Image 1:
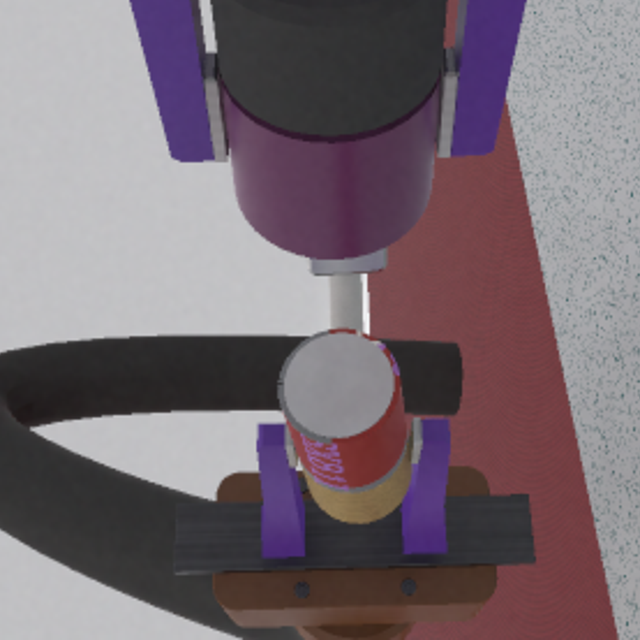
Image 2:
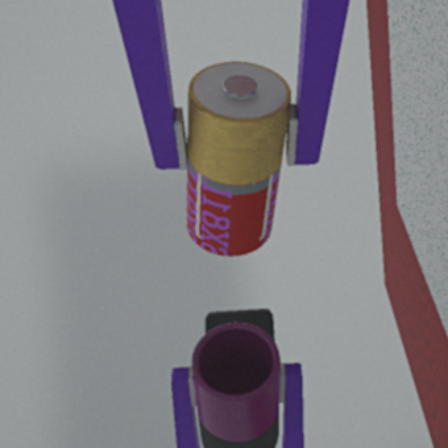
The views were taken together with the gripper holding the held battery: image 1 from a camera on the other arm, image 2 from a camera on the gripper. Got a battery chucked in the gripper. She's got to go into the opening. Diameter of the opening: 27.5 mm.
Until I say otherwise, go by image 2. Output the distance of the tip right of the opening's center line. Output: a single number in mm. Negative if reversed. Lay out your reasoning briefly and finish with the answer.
Tip at (229, 223), opening at (235, 358)
Gap along the axis ≈ 68.3 mm
Pushed straight in, it lands at (236, 357)
Its miss has a component of 0.8 px right
Scale that way ≈ 2.73 px/mm
Offset = 0.8 / 2.73 = 0.3 mm
So: +0.3
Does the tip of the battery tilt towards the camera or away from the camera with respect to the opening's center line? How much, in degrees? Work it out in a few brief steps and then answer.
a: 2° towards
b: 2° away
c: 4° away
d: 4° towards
If it were straight, the battery would be seen about 46° from end-on
It's seen about 42° from end-on
Its back end leans 46 - 42 = 4° towards the camera, so its tip points away from the camera
So: c
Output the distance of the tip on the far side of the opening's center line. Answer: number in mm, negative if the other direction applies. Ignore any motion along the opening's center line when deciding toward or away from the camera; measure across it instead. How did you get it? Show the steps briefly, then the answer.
Tip at (229, 223), opening at (235, 358)
Gap along the axis ≈ 68.3 mm
Pushed straight in, it lands at (236, 357)
Its miss has a component of 1.1 px away from the camera
Scale that way ≈ 2.39 px/mm
Offset = 1.1 / 2.39 = 0.5 mm
So: +0.5
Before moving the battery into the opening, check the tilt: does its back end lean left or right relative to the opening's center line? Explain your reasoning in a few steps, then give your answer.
Tip at (229, 223)
50 mm back along its center line: (240, 89)
If it were straight, that would be at (221, 81)
The difference has a component of 18.0 px right
At about 3.96 px/mm, that's 18.0 / 3.96 = 4.5 mm
Its back end leans asin(4.5 / 50) = 5° that way, so its tip points left
So: right
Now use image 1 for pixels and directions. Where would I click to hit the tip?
(338, 383)
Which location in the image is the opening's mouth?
(333, 178)
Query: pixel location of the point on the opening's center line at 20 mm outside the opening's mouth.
(334, 248)
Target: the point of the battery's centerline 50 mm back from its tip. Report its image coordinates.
(359, 470)
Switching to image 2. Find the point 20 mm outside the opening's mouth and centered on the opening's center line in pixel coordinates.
(234, 324)
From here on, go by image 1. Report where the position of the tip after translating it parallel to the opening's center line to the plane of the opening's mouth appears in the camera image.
(334, 181)
